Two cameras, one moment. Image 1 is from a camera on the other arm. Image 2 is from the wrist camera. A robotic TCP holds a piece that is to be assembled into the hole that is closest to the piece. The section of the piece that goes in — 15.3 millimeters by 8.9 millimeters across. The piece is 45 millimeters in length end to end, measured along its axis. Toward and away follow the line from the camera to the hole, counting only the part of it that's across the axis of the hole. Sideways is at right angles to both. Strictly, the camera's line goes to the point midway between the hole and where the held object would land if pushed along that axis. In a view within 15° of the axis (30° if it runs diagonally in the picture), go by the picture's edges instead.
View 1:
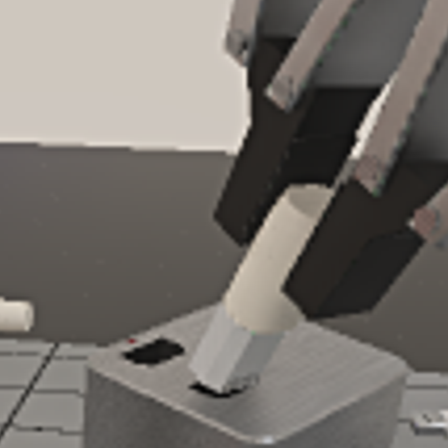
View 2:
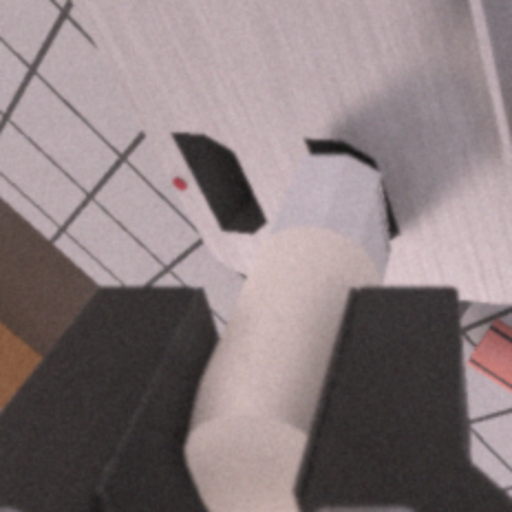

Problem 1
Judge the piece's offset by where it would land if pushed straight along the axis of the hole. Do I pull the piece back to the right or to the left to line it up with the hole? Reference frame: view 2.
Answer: left

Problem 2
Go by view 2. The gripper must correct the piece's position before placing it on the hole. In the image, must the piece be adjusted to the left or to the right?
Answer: To the left

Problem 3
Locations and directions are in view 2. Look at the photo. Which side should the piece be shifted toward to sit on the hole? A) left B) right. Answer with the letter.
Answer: A

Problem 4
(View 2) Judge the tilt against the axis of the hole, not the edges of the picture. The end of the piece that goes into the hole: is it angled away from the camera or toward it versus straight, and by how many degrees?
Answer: Away from the camera, 18°

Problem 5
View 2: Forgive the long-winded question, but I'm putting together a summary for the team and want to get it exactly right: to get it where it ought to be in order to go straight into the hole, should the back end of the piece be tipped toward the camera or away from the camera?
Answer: Away

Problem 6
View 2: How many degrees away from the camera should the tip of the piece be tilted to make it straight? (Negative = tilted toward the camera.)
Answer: -18°

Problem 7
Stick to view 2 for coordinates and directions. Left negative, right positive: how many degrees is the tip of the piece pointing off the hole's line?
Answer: -11°

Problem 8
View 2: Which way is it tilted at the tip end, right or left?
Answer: left

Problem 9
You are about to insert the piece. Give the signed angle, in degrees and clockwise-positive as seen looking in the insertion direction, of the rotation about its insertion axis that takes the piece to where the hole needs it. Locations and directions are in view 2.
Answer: -9°
